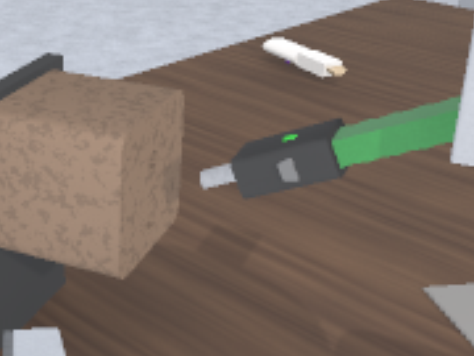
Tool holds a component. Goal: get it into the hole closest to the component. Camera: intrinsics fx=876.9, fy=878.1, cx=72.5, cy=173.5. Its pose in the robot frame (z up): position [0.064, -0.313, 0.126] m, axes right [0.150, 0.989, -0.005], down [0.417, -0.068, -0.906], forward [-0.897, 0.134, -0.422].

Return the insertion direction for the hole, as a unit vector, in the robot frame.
[-0.58, -0.81, 0.00]
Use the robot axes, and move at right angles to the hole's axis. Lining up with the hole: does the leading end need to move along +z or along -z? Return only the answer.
+z
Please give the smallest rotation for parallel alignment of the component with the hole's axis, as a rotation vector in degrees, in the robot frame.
[-21, 15, 1]
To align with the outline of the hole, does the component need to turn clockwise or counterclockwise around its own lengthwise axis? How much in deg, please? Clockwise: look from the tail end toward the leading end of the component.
Can't tell exactly from this view: probably between 33 degrees clockwise and 28 degrees counterclockwise. A closer look or another angle would help.
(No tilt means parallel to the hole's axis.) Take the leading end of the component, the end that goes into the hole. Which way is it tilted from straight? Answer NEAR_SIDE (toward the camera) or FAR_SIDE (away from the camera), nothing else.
FAR_SIDE
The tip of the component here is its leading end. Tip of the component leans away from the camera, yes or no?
Yes
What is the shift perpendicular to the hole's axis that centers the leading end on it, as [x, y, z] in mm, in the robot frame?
[0.0, 0.0, 2.0]
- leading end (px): (204, 180)
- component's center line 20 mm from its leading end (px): (294, 158)
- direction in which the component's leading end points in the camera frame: [-0.79, 0.22, 0.57]
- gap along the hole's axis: 11.6 mm
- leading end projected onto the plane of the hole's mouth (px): (152, 170)
